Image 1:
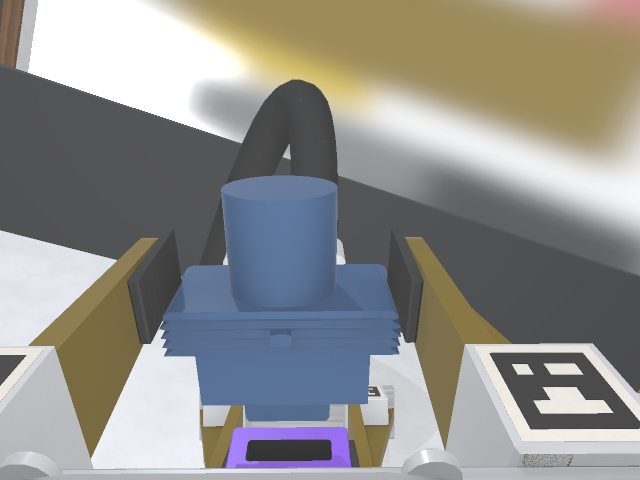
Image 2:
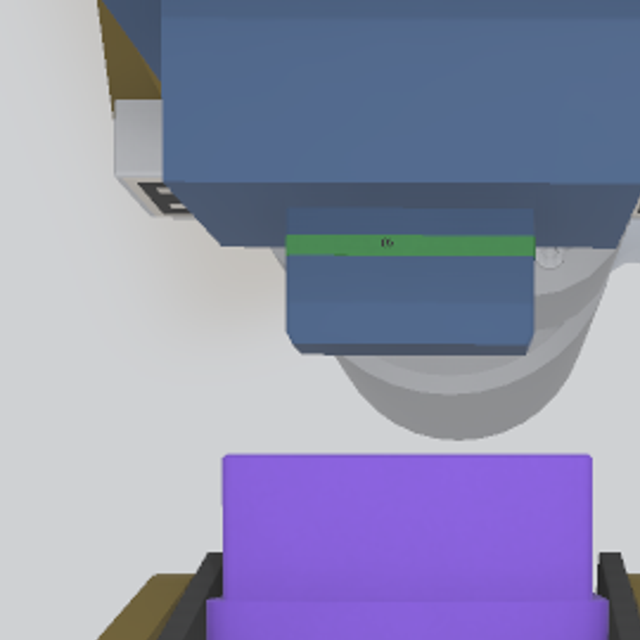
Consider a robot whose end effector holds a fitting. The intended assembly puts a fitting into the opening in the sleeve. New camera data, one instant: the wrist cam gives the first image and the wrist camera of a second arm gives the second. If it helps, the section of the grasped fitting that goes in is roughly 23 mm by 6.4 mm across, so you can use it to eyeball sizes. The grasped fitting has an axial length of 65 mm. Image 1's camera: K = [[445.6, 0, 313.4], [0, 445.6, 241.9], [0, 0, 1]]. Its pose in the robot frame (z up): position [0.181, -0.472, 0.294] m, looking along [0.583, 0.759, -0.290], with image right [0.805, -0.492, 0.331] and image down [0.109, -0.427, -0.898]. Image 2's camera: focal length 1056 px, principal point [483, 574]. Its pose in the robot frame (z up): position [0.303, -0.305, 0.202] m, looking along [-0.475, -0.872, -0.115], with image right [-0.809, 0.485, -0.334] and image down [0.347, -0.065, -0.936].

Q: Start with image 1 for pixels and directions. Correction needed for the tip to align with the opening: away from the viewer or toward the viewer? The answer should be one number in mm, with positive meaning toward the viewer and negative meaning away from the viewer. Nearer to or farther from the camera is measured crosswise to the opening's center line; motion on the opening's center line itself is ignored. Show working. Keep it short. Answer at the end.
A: Image 1: tip at [288, 412], opening at [289, 450]
Image 2: tip at [412, 349], opening at [412, 460]
Let g be the gap along the axis, d the offset away from image 1's camera, and s the offset to the right in image 1
s ≈ 0.1 mm
In image 1 it looks 9.4 mm out along the axis: 0.67 g + 0.74 d = 9.4
In image 2 it looks 10.4 mm out along the axis: 1.0 g + 0.07 d = 10.4
Solving: g = 10.2 mm, d = 3.5 mm
=> 3.5
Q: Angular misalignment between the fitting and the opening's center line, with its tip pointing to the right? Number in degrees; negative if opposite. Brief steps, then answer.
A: Tip at [288, 412]
50 mm back along its center line: [282, 249]
If it were straight, that would be at [282, 249]
The difference has a component of 0.9 px to the left
At about 4.25 px/mm, that's 0.9 / 4.25 = 0.2 mm
Its rear end leans asin(0.2 / 50) = 0° that way
=> 0
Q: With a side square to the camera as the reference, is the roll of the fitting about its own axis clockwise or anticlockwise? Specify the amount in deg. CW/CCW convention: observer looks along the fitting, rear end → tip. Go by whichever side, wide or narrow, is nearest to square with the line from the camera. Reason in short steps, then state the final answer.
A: Across its tip, its midline runs from [249, 413] to [327, 412]
Square to the camera, that would run from [248, 415] to [327, 410]
So it's rolled about 4° clockwise
=> 4 deg clockwise
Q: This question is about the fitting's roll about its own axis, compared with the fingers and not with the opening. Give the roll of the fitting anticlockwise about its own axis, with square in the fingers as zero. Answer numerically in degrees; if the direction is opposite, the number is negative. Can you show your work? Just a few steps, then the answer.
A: Across its tip, its midline runs from [249, 413] to [327, 412]
Square in the fingers, that would run from [249, 413] to [327, 412]
So it's rolled about 0°
=> 0
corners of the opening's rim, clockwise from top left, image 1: [248, 440], [331, 439], [332, 460], [244, 461]
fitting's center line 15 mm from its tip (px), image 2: [412, 190]
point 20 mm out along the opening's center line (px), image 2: [412, 255]
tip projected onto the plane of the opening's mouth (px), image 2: [412, 457]
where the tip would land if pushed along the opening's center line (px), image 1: [289, 440]
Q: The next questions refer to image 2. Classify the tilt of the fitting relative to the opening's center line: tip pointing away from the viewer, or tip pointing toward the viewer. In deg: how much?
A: 0 deg
